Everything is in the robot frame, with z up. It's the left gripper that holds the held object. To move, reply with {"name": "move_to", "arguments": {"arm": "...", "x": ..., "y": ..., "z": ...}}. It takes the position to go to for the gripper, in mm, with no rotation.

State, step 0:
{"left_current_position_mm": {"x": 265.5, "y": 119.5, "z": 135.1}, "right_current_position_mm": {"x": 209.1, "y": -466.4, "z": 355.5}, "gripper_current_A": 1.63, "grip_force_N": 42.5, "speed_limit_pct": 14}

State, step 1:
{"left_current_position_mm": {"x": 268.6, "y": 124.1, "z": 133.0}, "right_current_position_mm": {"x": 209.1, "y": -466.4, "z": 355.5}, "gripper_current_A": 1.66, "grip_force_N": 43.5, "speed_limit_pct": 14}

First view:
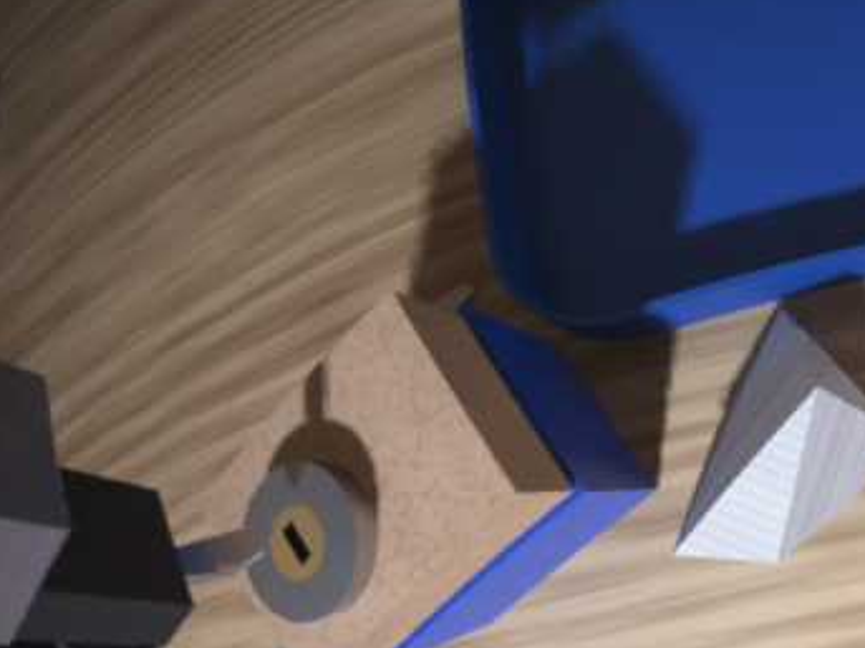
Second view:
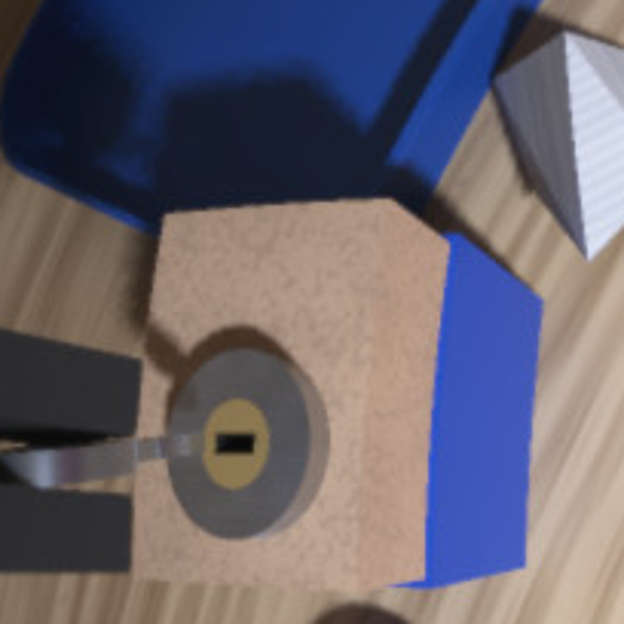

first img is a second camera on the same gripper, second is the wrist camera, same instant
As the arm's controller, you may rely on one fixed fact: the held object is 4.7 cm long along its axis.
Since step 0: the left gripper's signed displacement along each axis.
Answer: {"x": 3.1, "y": 4.6, "z": -2.1}
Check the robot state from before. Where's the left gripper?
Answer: {"x": 268.6, "y": 124.1, "z": 133.0}
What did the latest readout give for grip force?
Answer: 43.5 N
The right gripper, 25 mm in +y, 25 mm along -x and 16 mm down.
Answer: {"name": "move_to", "arguments": {"arm": "right", "x": 184.1, "y": -441.4, "z": 339.5}}
